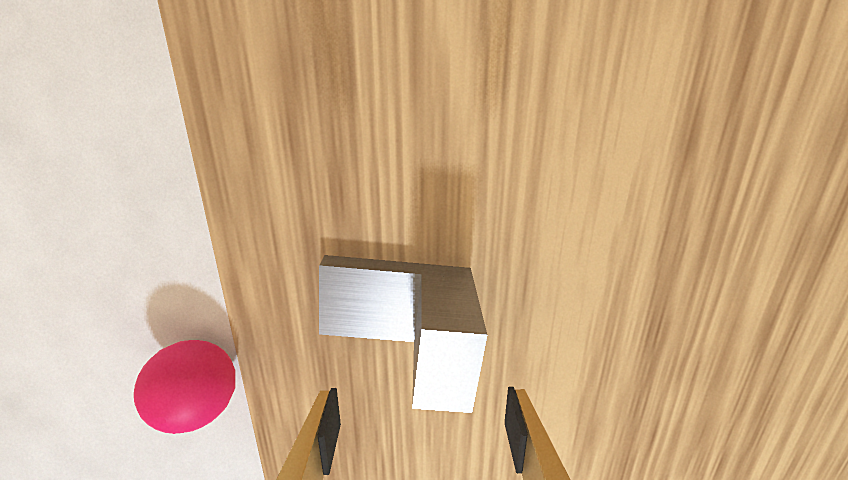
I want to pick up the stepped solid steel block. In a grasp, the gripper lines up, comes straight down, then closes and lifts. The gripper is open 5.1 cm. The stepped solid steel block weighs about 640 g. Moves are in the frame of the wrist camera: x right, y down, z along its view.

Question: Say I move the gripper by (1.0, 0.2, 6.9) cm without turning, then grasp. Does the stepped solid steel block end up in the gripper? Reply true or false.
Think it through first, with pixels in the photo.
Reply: Open fingertips: (390, 350) and (496, 349)
Their height above the table: 2.9 cm
Way in: clear.
The fingers overlap it by 2.8 cm from their tips.
Width at the pads: 2.6 cm
Once gripped, the pads press on it about 5° from head-on.
Weight: about 640 g
Center of mass: (421, 321), 1.5 cm horizontally from the middle of where it's gripped
The pads can hold that.
Answer: true

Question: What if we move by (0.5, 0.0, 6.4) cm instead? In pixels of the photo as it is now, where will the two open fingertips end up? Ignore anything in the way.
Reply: (378, 349) and (488, 348)

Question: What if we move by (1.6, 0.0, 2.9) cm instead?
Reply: (398, 373) and (532, 372)

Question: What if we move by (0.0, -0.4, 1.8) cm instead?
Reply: (350, 373) and (495, 372)
